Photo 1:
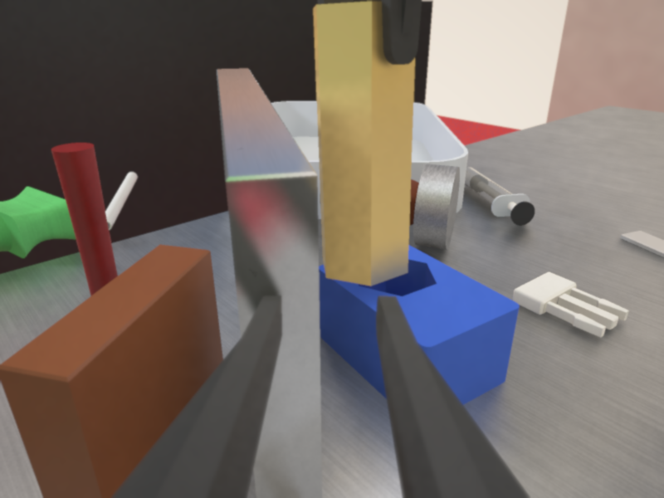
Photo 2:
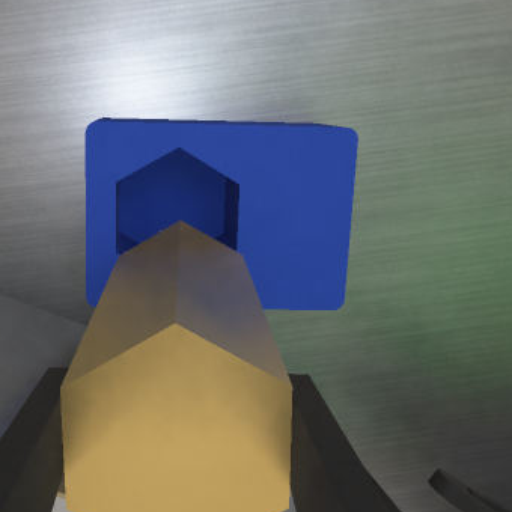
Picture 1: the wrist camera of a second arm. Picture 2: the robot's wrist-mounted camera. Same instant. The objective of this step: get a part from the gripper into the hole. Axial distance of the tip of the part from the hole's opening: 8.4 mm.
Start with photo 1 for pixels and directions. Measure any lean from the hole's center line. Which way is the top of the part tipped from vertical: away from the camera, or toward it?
away
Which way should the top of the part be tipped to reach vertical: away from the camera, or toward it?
toward
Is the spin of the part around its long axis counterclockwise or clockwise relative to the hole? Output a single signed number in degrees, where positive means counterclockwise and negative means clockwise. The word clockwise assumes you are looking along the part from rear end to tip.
2
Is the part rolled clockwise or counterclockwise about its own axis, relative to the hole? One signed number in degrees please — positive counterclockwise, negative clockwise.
2
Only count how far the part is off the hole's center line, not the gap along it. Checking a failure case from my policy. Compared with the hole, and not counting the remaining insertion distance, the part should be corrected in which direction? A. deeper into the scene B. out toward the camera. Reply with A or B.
A
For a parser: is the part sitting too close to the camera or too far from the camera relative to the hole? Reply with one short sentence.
It is too close to the camera.
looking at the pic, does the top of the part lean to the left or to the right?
left
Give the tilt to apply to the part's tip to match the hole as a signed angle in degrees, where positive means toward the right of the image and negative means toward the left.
-2°
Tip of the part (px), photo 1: (363, 265)
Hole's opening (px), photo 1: (394, 274)
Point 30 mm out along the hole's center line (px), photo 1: (398, 199)
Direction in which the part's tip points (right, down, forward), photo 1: [0.03, 0.92, 0.38]
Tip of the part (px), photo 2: (181, 290)
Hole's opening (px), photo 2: (177, 218)
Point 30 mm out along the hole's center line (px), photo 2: (184, 242)
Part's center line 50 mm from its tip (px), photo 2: (179, 360)
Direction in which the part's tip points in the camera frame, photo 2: [0.01, -0.25, 0.97]
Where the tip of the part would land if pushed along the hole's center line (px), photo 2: (179, 282)
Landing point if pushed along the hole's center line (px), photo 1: (363, 285)
